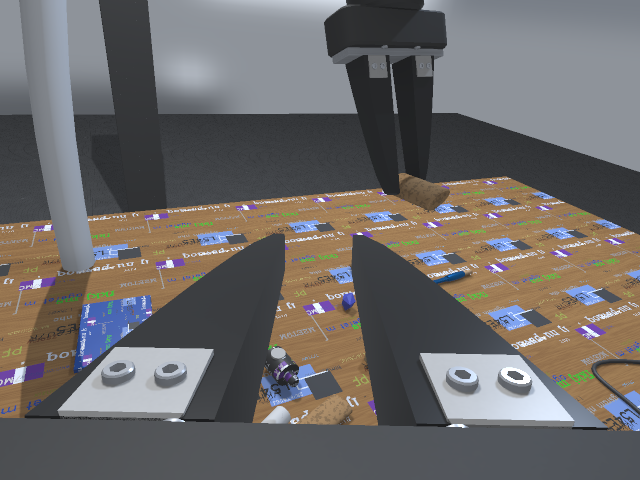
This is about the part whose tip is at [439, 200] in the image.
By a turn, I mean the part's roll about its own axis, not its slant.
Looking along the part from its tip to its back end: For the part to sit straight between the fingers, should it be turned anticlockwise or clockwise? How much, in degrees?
28° clockwise

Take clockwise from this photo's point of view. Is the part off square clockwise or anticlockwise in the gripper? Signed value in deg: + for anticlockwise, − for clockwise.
28

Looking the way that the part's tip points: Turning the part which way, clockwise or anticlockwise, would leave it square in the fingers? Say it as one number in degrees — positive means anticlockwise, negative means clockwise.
28

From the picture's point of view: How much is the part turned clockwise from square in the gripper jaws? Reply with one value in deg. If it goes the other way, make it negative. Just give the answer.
-28
